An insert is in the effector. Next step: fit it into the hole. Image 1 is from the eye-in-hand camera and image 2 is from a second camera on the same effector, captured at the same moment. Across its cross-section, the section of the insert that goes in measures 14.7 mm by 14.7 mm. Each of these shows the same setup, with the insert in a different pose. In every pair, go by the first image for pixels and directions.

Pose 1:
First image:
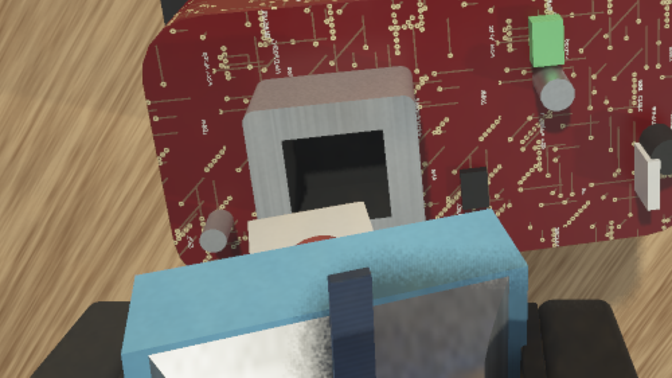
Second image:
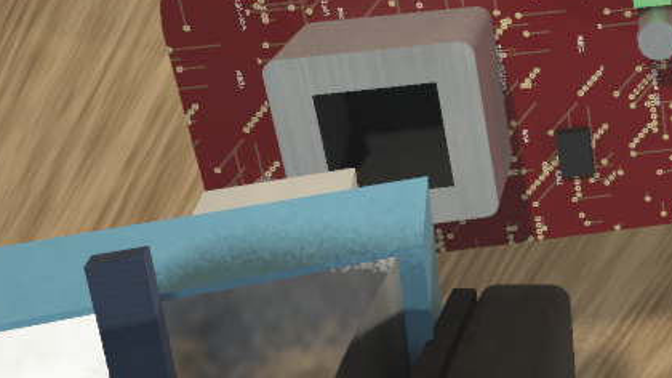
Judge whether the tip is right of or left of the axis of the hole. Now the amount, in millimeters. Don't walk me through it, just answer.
2.7 mm left
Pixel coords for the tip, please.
[309, 257]
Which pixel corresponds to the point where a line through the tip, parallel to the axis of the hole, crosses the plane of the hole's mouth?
[324, 159]
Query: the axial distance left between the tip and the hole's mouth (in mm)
26.5

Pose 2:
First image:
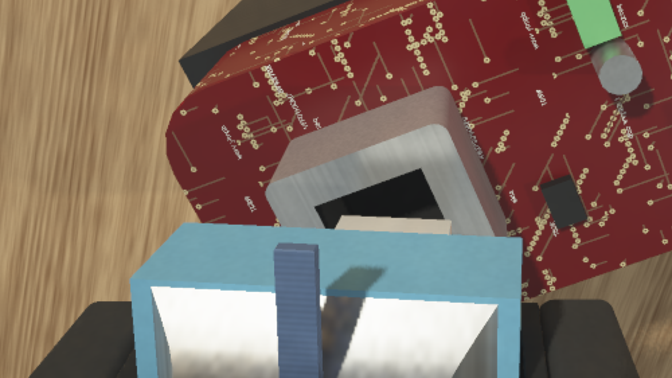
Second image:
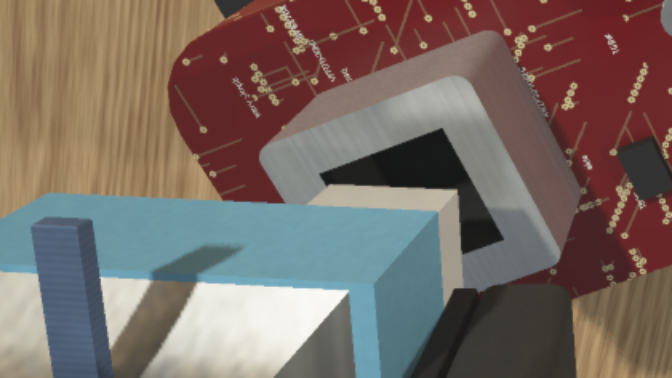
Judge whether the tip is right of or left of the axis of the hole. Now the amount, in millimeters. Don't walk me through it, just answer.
1.8 mm right
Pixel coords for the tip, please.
[398, 266]
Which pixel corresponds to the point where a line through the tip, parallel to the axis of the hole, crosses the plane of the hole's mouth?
[403, 229]
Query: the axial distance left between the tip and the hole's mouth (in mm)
8.3

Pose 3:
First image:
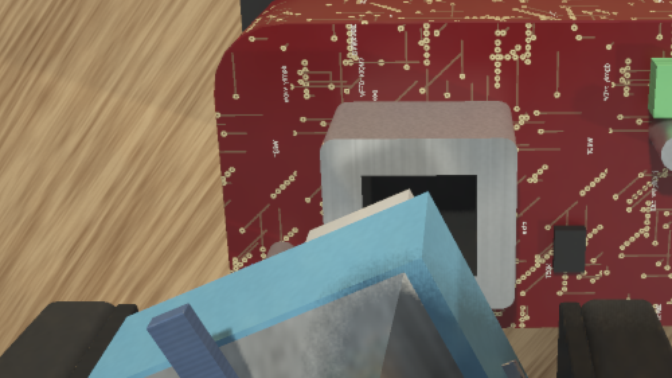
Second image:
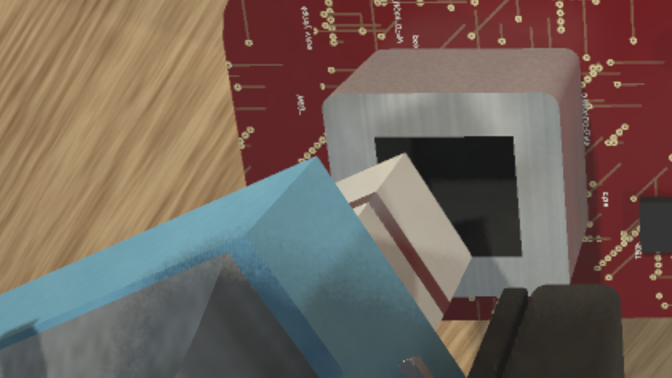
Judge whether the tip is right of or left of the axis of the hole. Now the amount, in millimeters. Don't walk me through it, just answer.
4.5 mm left
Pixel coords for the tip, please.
[384, 250]
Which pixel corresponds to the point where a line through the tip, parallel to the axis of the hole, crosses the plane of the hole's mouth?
[390, 214]
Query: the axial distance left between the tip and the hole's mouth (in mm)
8.7
